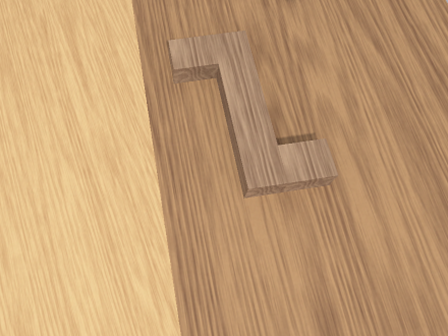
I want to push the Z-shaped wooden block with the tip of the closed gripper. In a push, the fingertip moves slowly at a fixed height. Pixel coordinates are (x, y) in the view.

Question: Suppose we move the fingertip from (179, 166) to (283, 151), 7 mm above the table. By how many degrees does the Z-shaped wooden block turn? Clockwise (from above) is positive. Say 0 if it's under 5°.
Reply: -32
